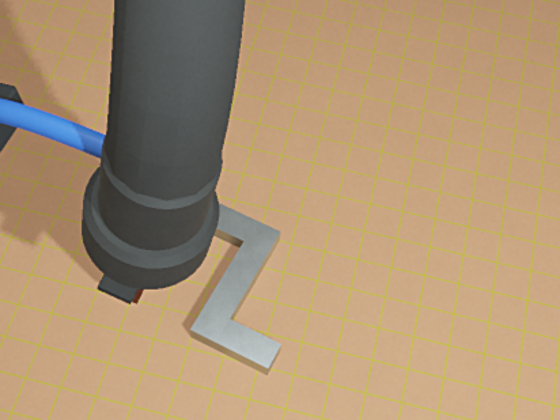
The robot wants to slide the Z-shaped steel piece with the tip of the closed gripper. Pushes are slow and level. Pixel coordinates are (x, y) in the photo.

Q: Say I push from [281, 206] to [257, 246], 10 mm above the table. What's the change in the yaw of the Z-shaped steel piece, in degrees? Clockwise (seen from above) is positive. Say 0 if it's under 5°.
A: 0
